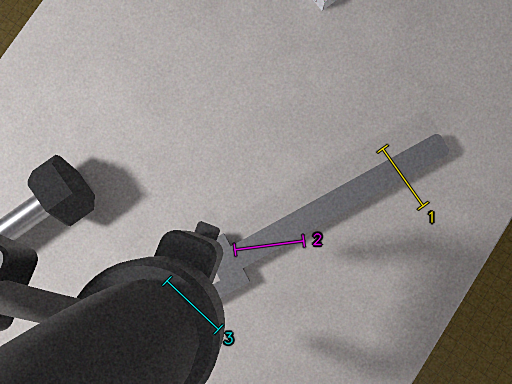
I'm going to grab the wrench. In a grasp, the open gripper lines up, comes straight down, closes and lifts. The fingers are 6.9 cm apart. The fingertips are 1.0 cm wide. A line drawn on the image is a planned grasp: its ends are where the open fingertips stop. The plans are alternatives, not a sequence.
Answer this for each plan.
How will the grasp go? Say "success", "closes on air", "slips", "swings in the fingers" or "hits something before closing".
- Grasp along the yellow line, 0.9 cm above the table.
swings in the fingers
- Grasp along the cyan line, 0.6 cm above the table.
slips
